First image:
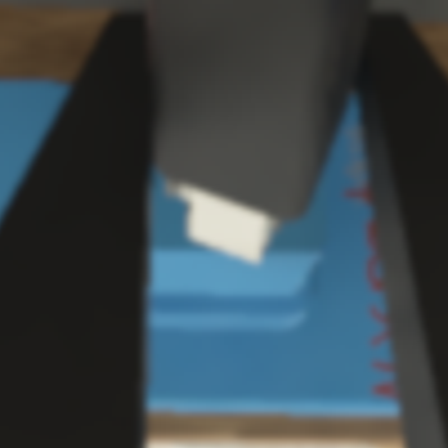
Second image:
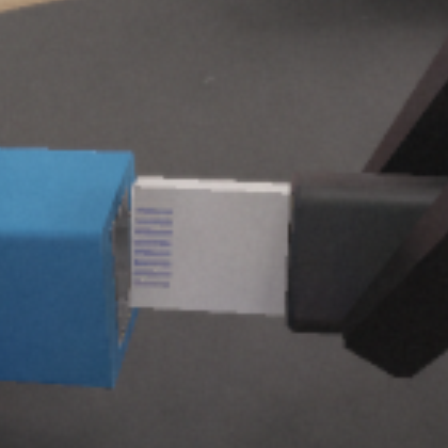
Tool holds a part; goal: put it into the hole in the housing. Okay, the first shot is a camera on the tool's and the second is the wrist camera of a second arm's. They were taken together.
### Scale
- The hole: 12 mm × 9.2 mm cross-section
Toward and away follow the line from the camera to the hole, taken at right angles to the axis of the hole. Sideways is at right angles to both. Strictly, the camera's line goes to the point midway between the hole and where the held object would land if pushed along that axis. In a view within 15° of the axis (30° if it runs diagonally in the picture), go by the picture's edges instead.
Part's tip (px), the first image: (247, 196)
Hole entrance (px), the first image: (234, 160)
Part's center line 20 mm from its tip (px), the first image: (255, 108)
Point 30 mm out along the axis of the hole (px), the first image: (282, 36)
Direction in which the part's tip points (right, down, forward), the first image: [0.00, 0.42, 0.91]
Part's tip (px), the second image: (131, 240)
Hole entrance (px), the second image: (123, 268)
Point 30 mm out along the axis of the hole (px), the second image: (438, 285)
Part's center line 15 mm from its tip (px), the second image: (289, 248)
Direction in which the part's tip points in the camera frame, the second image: [-0.99, -0.04, 0.16]
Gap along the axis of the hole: 1.3 mm
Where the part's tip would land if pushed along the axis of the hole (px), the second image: (118, 240)
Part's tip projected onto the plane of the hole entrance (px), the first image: (245, 200)

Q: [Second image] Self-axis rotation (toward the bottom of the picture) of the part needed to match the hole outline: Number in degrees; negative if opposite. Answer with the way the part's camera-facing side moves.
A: 21.8

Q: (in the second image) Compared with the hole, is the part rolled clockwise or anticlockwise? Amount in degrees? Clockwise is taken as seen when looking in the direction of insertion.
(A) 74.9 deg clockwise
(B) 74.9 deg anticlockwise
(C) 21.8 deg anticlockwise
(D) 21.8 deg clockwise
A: D

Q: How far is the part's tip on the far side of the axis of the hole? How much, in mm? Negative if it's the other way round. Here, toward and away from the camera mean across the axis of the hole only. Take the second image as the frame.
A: -3.0

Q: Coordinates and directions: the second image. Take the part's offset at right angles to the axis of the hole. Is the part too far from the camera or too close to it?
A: Too close to the camera, by 3.0 mm.

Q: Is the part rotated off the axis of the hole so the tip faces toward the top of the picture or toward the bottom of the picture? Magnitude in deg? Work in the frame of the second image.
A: 0.1 deg up

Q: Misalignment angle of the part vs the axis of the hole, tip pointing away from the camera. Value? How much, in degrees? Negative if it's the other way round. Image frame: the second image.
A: -6.7

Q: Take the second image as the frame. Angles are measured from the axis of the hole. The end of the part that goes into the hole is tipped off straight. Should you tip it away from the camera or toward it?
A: away
